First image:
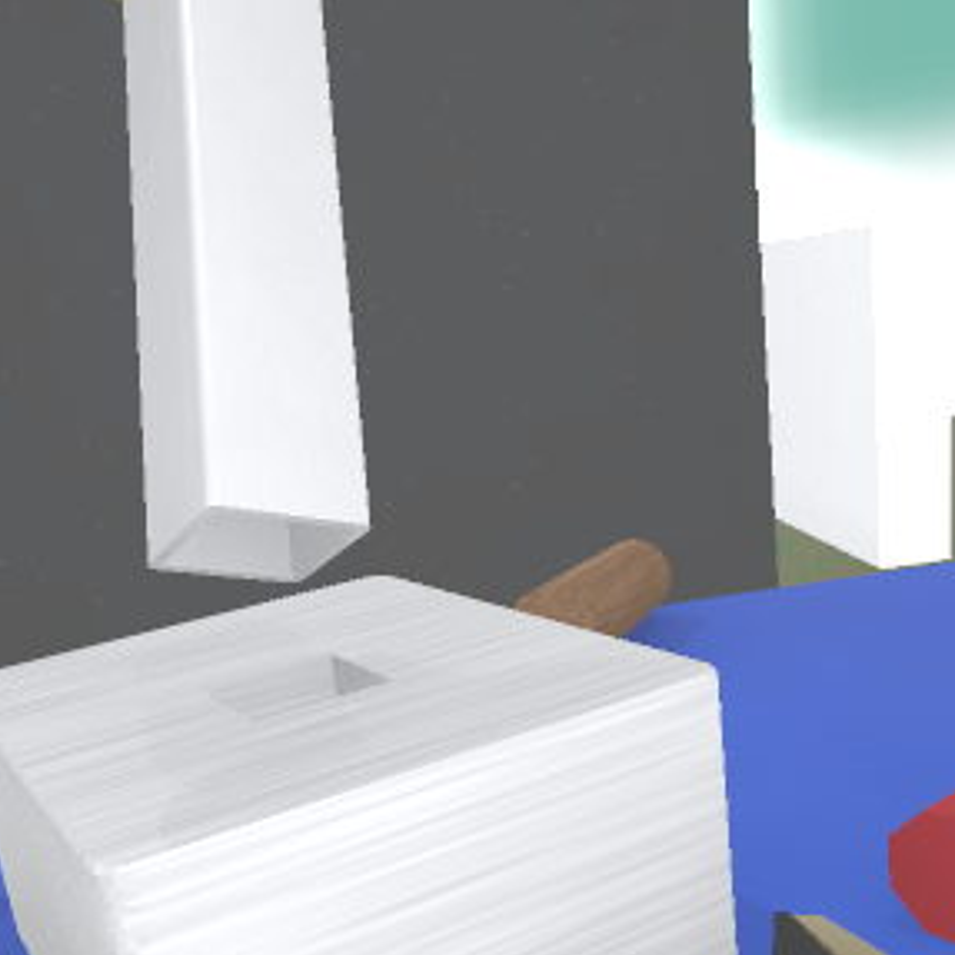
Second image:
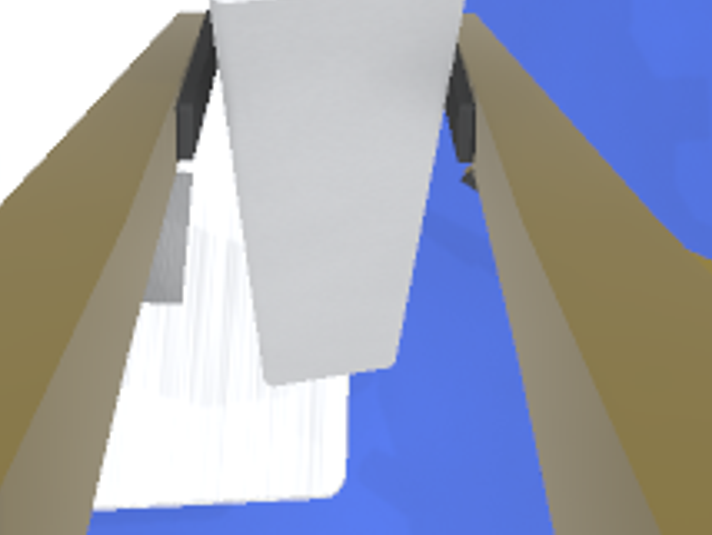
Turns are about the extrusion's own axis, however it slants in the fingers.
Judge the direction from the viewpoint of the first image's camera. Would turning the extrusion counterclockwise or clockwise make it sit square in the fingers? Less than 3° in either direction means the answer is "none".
Counterclockwise

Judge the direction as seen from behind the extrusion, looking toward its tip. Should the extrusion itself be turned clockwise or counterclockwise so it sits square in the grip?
Clockwise

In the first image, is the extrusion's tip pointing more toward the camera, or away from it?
Toward

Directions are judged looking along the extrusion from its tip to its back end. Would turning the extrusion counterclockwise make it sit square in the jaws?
Yes

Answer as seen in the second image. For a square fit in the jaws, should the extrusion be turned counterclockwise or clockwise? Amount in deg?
Clockwise, 8°
